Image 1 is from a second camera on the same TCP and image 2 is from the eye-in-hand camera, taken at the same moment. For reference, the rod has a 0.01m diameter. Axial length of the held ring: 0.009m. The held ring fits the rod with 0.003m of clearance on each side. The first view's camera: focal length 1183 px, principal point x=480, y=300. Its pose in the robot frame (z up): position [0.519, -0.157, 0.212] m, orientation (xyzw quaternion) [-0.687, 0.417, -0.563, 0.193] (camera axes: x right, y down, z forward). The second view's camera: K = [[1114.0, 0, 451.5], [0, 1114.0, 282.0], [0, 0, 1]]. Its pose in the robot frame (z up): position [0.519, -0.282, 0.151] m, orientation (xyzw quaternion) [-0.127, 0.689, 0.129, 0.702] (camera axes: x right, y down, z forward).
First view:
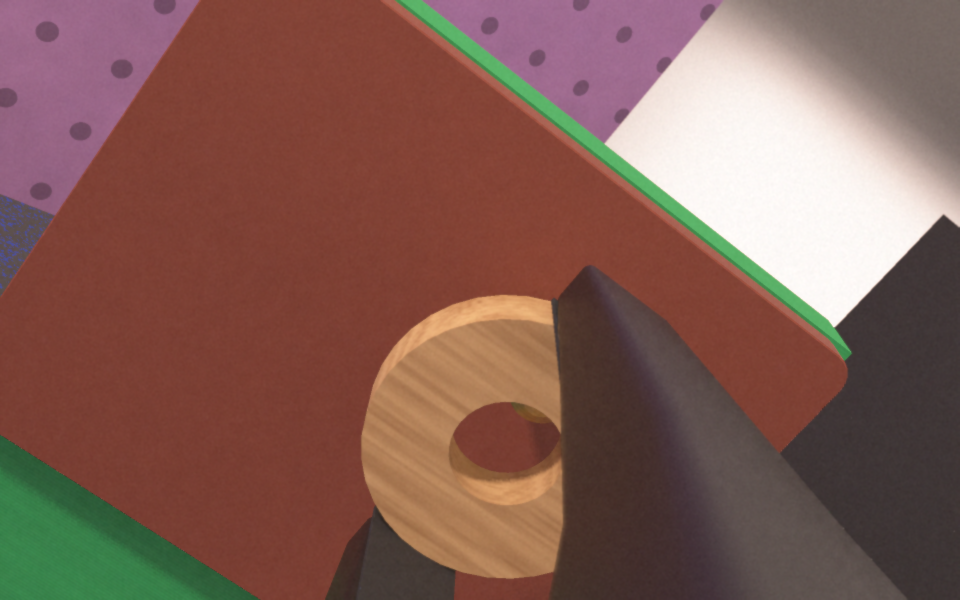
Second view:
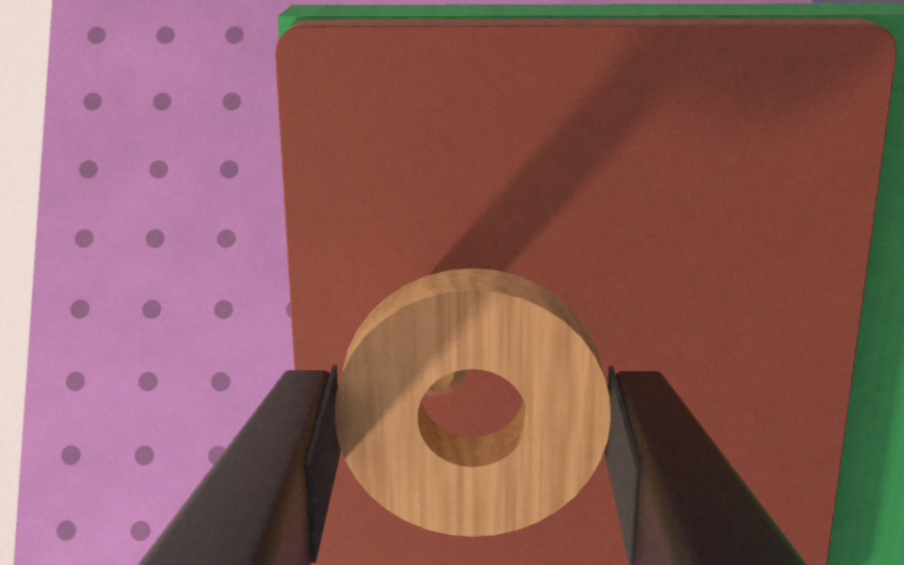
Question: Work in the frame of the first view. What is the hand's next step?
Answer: Shift the held ring 5.5 mm right and 3.0 mm toward the camera. Then push it straight on.
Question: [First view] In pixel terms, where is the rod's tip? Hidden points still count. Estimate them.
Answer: x=543, y=398
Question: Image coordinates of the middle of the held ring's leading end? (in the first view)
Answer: x=506, y=424
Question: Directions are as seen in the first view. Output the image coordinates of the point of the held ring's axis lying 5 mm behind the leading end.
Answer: x=506, y=440
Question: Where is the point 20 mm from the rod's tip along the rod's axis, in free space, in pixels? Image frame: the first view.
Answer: x=548, y=465
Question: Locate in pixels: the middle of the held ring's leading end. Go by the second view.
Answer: x=472, y=390
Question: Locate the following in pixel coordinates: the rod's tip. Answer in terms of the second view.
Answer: x=434, y=373
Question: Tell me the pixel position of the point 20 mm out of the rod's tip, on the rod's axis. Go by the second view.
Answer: x=429, y=435
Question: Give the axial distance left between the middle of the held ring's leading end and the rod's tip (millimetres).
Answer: 1.6
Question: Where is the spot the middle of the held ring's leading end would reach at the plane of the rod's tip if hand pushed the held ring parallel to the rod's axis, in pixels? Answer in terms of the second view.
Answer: x=472, y=386
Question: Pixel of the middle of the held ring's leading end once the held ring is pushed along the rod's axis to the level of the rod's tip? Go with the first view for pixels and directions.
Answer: x=506, y=419
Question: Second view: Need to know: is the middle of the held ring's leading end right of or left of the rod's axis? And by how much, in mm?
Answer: 6.0 mm right
